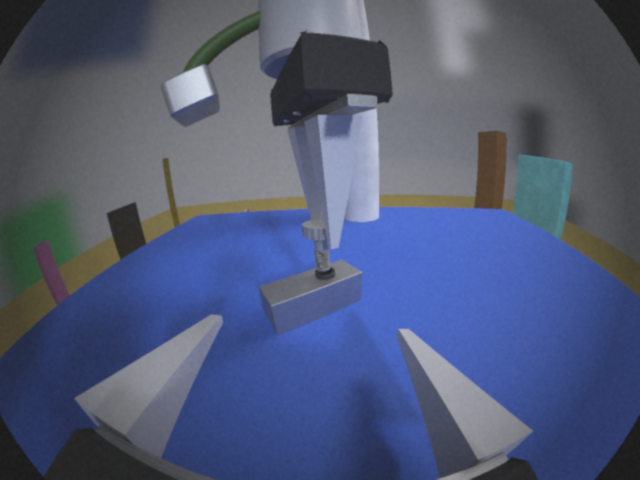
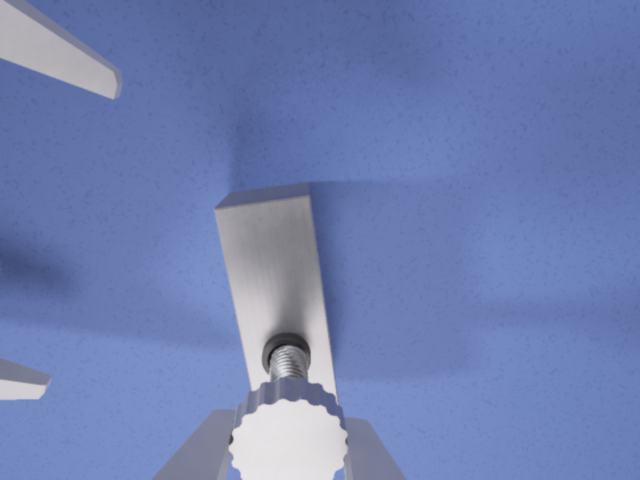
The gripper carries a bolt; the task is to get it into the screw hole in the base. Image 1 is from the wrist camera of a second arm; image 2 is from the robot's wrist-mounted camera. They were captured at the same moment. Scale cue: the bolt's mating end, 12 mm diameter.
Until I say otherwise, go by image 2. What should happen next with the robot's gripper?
Tilt the bolt's rear end 2 degrees to the left, pivoting on its tip. Move the bolt 0.8 mm to the left and 1.6 mm further from the camera. Then guide it straight in.
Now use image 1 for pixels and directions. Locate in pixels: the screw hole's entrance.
(325, 270)
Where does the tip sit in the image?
(322, 268)
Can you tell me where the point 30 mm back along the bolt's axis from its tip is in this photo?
(321, 232)
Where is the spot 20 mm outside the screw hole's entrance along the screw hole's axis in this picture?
(323, 248)
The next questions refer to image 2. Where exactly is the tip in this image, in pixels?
(288, 360)
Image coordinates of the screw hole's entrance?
(286, 360)
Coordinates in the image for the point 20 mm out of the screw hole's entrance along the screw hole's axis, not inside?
(283, 399)
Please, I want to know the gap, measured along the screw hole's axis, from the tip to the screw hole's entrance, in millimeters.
2.3 mm
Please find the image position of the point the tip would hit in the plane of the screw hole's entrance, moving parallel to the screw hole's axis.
(288, 356)
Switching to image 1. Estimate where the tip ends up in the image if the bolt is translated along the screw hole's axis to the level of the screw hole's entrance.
(322, 270)
